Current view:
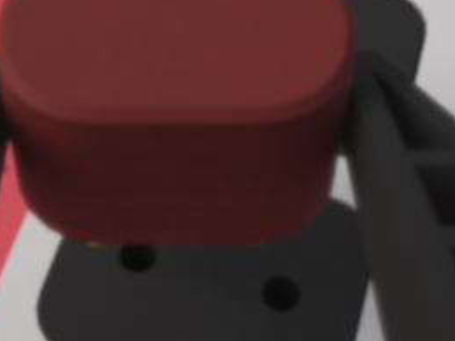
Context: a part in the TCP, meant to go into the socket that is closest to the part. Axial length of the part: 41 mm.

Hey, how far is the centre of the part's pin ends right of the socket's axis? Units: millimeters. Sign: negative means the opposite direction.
-4.3

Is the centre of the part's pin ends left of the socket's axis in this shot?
yes
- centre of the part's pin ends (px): (175, 232)
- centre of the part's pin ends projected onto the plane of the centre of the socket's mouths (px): (175, 266)

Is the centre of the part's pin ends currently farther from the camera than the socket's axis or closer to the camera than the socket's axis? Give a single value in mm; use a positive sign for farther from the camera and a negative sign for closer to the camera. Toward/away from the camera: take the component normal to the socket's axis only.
1.0

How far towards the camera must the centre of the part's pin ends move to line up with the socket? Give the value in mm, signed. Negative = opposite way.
1.0
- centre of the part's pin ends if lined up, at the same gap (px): (210, 240)
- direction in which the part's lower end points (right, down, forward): [0.00, 0.63, 0.78]

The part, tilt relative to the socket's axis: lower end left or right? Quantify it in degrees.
0 deg

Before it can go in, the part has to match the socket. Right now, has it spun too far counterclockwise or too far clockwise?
counterclockwise

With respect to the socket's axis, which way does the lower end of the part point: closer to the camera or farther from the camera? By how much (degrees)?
0 deg
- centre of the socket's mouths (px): (208, 274)
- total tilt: 0 deg
